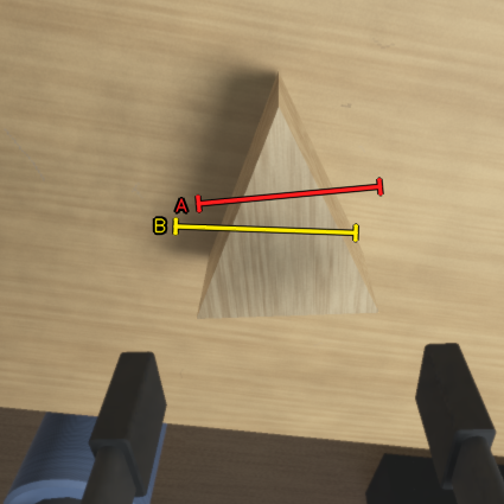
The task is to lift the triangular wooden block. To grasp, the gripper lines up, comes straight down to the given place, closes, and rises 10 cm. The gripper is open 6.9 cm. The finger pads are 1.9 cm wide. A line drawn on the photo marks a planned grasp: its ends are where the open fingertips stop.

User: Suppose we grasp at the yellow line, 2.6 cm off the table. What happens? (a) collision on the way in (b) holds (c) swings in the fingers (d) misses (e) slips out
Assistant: a
